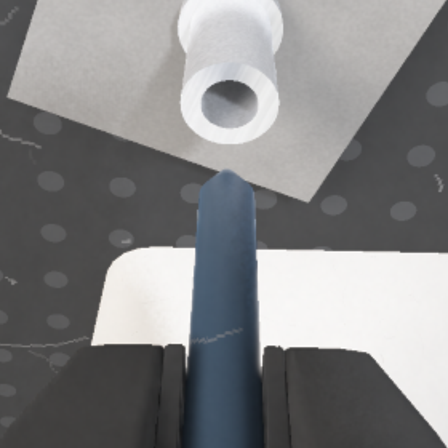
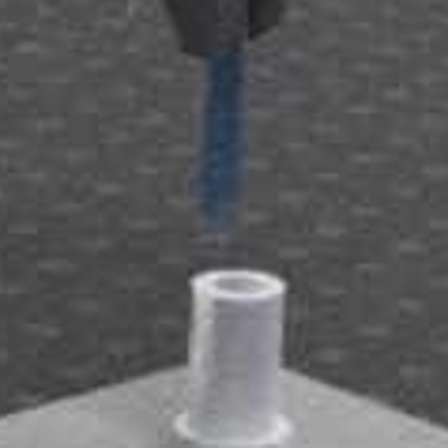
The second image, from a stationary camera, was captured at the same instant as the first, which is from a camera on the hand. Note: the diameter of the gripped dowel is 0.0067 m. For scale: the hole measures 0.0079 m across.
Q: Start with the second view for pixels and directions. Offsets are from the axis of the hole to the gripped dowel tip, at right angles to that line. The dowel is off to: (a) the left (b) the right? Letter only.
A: a

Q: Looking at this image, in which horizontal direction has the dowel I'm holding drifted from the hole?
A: To the left.

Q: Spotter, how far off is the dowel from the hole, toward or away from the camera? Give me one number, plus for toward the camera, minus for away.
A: -2 mm
